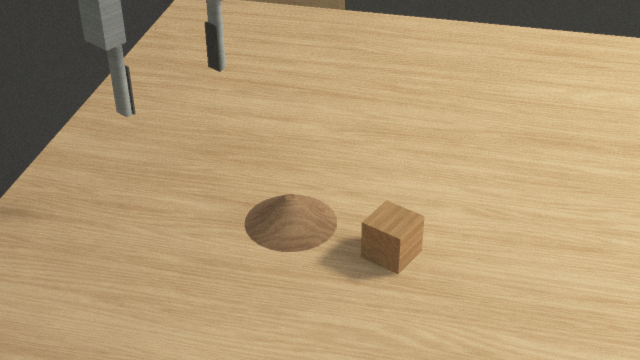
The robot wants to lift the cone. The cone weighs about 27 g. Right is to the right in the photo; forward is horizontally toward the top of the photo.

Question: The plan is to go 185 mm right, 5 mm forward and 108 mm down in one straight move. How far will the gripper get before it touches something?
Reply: About 199 mm
